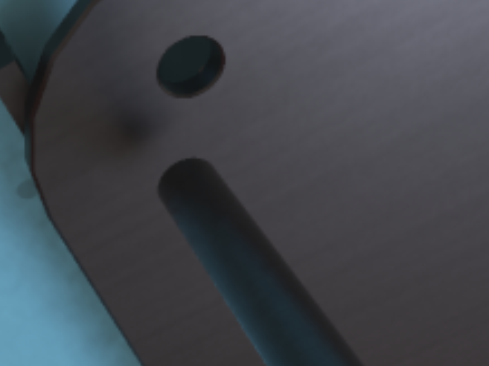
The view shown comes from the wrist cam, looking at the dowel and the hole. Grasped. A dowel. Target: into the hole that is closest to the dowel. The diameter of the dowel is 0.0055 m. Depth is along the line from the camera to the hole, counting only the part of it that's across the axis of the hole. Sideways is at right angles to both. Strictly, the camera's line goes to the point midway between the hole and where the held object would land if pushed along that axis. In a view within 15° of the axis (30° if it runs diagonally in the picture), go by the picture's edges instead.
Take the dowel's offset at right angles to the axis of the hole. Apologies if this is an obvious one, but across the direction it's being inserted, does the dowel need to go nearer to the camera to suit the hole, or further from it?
nearer

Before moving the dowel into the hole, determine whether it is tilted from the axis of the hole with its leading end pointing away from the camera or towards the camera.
away

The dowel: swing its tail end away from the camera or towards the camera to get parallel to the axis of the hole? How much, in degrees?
2 deg away

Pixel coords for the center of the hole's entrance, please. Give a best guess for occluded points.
[190, 67]

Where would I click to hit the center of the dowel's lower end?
[187, 184]

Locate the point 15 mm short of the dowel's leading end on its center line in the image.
[244, 266]

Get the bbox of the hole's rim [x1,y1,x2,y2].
[159, 38, 222, 95]

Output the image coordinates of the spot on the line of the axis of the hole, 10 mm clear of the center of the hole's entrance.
[226, 113]

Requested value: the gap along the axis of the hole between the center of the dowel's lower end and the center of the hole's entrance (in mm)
7.1

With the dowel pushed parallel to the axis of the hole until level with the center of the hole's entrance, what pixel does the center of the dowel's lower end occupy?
[165, 149]

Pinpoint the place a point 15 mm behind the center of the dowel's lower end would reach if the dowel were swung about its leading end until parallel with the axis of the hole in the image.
[242, 271]
